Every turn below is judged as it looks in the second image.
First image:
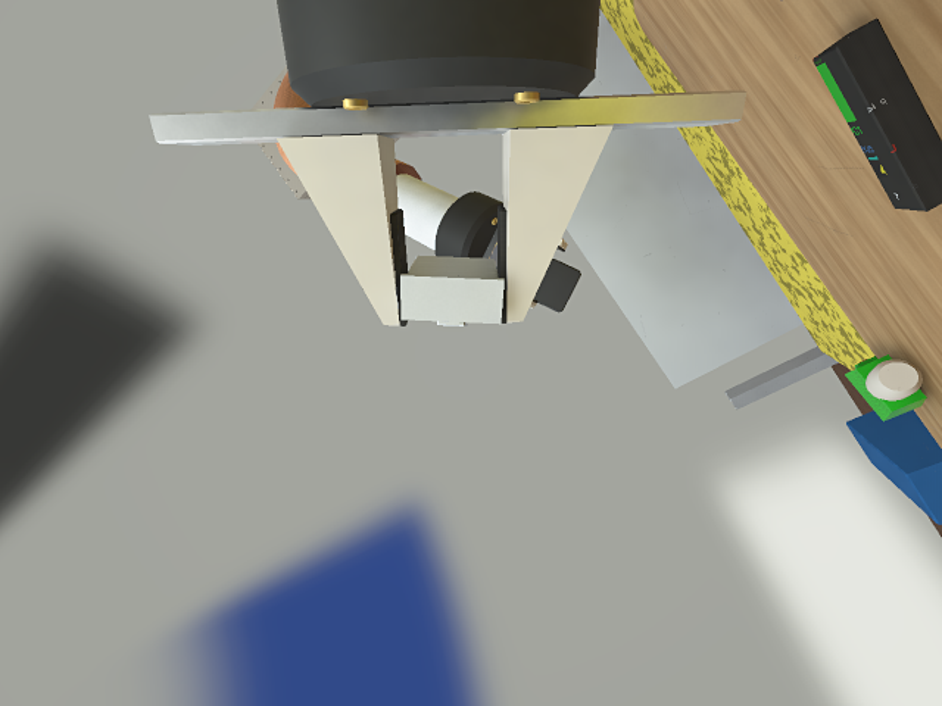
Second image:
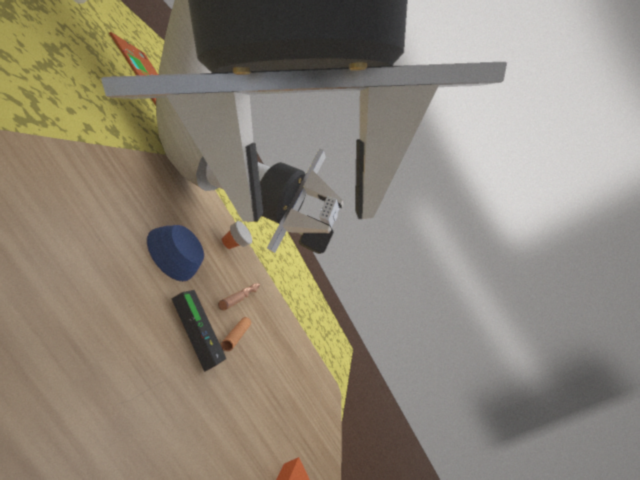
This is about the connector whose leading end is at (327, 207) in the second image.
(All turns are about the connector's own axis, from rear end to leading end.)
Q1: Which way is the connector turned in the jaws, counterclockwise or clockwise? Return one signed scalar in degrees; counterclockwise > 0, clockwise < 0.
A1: +4

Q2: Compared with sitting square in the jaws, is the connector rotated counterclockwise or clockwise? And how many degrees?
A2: Counterclockwise, 4°
